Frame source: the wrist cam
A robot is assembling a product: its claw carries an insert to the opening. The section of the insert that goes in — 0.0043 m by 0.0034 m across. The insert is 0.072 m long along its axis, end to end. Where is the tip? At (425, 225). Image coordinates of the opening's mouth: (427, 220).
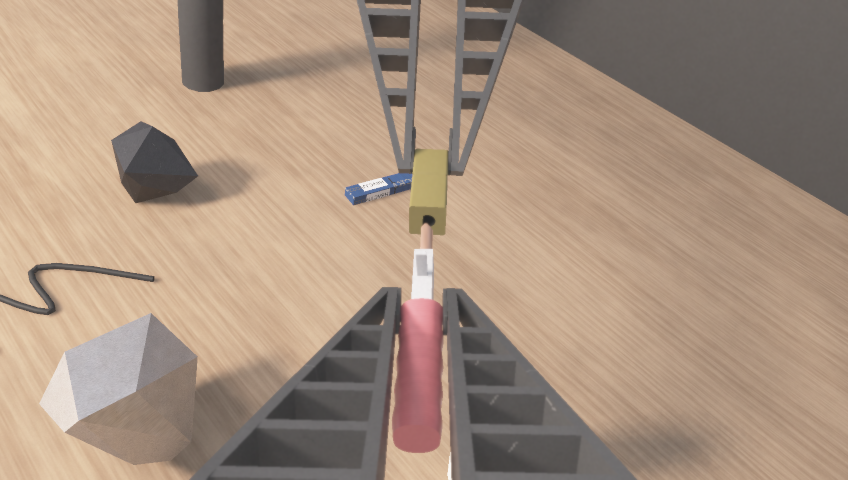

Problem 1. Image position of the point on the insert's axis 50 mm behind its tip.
(420, 360)
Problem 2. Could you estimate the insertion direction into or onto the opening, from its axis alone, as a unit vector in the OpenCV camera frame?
[0.05, -0.67, 0.74]
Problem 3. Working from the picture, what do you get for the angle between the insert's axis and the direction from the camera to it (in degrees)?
41 deg
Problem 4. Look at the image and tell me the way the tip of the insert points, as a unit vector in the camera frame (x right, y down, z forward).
[0.03, -0.67, 0.74]
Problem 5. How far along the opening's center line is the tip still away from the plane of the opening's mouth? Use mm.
7.4 mm
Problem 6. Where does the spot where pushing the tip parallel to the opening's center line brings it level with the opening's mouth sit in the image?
(427, 209)
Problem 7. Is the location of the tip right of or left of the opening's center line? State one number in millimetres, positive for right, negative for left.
-0.4
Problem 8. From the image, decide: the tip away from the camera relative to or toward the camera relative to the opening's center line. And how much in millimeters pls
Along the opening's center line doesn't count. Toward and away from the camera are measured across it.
Toward, 4.5 mm
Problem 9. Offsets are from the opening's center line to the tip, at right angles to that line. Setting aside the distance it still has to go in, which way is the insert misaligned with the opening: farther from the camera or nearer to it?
Nearer
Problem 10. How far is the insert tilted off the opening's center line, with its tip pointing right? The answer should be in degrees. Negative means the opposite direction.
-1
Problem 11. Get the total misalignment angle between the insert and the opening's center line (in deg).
1 deg
